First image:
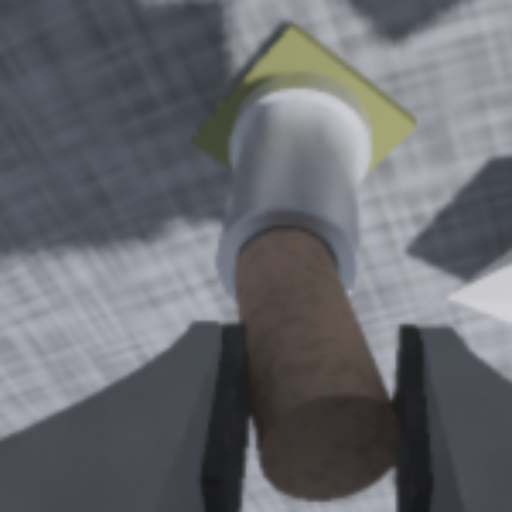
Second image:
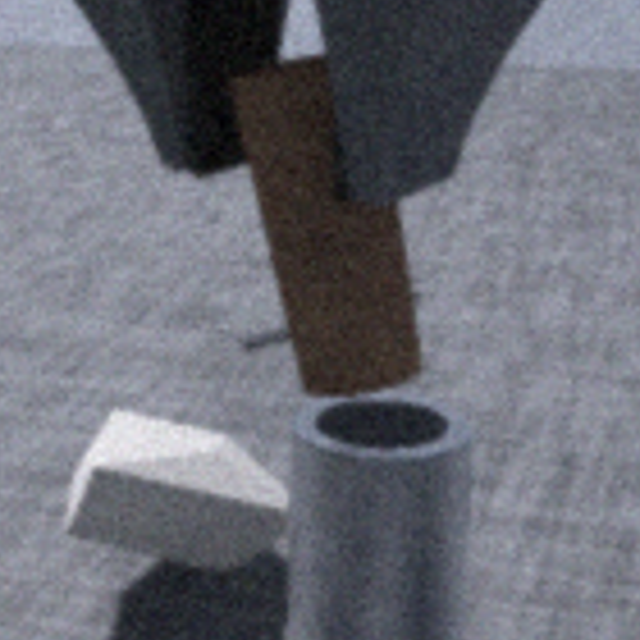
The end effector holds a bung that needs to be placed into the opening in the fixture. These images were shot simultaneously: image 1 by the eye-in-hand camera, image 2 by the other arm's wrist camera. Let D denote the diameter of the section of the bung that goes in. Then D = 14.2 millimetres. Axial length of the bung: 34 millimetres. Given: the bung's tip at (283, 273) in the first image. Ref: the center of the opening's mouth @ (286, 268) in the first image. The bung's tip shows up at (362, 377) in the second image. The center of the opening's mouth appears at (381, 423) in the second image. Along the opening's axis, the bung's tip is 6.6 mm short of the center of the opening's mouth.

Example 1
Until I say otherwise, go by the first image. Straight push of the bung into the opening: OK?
No. Swing the bung's tail end 11° to the left and 5° away from the viewer, pivoting on its leading end. Shift the bung 4.0 mm away from the viewer. Then slide it straight in.
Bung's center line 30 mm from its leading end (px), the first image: (325, 425)
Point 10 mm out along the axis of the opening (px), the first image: (282, 313)
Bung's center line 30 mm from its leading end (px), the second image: (308, 99)
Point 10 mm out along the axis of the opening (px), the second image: (384, 336)
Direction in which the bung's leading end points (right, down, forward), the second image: [0.21, 0.95, 0.23]
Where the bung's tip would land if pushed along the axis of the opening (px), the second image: (361, 434)
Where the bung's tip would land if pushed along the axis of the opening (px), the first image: (286, 245)
